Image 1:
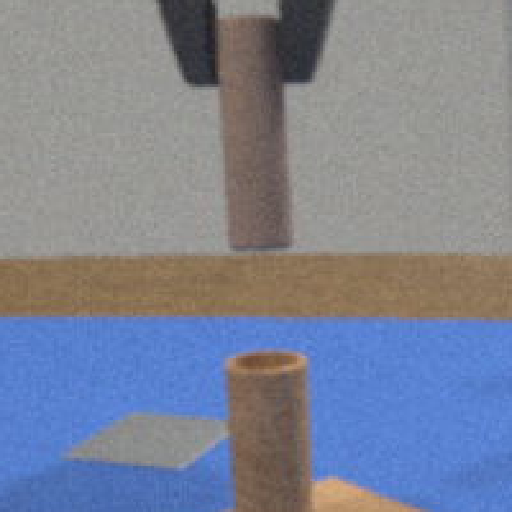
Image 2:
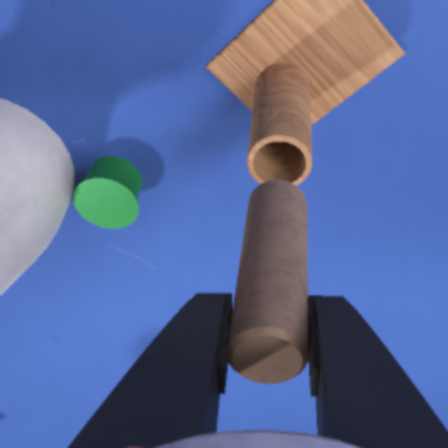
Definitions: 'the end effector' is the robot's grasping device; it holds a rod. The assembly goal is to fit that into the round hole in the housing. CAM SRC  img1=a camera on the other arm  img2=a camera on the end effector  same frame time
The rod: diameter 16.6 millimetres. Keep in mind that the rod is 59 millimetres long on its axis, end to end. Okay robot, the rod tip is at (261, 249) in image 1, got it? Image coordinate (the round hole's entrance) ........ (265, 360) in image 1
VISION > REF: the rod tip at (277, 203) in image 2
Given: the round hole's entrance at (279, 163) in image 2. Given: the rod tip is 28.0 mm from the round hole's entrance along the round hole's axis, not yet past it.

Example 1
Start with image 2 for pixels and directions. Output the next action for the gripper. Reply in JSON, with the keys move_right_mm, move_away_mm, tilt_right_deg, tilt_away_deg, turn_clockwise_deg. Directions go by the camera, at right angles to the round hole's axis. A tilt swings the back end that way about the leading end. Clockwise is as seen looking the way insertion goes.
{"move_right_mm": 0.1, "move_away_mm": 6.3, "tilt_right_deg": 1, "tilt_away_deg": 7, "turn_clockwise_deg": 0}
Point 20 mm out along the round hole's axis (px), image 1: (260, 284)
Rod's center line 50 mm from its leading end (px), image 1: (248, 54)
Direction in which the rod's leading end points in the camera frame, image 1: [0.07, 0.98, 0.19]
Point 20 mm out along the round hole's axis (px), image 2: (278, 202)
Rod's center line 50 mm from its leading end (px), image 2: (269, 327)
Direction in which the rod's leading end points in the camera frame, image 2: [0.06, -0.61, 0.79]
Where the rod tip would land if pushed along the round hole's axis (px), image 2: (279, 147)
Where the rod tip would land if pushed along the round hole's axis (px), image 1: (267, 354)
